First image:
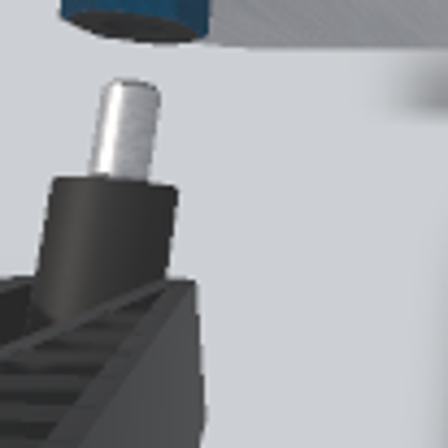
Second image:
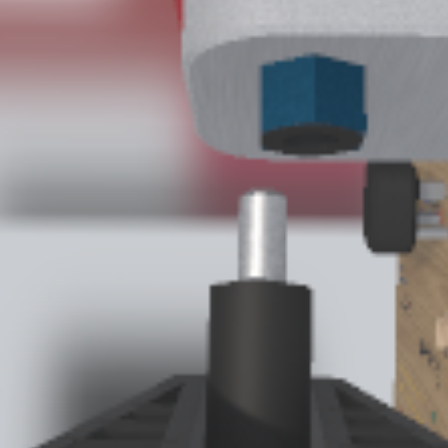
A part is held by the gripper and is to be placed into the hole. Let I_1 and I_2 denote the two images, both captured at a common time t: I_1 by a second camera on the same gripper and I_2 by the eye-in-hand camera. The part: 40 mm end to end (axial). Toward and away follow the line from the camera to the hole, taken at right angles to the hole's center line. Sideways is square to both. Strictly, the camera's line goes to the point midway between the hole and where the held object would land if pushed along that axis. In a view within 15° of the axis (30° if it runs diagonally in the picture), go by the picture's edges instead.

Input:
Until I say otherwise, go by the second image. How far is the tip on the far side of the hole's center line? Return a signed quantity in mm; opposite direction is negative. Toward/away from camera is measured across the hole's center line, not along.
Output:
9
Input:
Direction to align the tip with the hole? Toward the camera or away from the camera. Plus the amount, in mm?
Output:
Toward, 9 mm
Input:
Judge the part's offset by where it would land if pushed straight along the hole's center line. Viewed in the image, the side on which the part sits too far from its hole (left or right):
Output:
Left
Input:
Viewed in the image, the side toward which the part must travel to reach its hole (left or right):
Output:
Right
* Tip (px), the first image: (133, 83)
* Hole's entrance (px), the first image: (135, 28)
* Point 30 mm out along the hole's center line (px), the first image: (90, 339)
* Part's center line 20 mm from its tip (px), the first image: (103, 271)
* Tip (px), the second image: (263, 193)
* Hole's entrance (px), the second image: (311, 140)
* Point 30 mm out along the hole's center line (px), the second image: (313, 434)
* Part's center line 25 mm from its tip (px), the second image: (258, 417)
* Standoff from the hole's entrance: 3 mm
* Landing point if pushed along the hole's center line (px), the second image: (263, 164)
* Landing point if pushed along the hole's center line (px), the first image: (137, 53)
